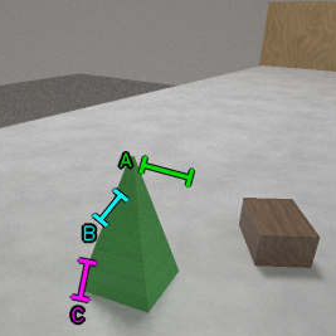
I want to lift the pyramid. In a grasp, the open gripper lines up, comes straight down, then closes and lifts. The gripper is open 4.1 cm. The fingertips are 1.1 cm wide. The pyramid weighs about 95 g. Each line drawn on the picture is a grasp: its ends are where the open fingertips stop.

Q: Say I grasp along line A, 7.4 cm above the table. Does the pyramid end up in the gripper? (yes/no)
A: no
